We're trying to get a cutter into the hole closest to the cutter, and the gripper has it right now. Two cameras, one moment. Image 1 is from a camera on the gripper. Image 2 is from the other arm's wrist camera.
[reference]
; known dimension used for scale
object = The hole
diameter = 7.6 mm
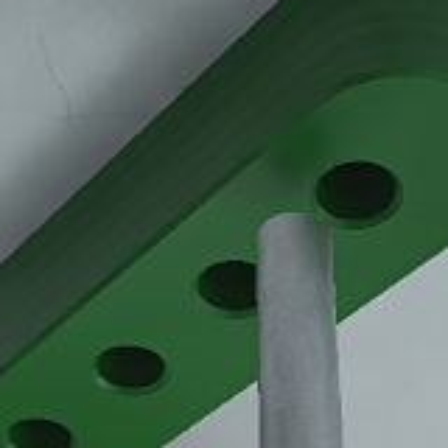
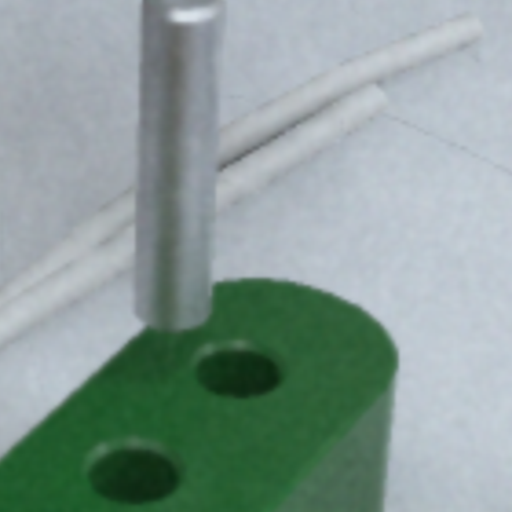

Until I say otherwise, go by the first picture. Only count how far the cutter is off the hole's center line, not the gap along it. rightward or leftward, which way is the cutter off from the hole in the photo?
leftward

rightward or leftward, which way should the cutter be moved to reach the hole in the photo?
rightward

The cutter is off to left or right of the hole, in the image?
Left

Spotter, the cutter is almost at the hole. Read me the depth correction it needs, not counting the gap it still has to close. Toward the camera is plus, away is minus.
-1 mm
